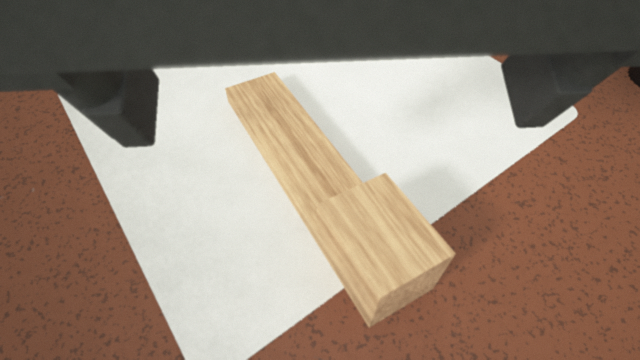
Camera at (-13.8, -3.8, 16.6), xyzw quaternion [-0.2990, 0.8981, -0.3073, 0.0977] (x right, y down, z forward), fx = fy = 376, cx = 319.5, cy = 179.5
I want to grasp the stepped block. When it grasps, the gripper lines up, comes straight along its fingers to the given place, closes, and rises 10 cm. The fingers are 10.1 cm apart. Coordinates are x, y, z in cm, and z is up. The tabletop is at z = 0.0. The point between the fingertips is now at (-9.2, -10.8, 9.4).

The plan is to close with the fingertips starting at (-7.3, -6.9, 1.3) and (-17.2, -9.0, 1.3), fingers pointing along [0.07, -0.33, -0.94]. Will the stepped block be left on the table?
Yes
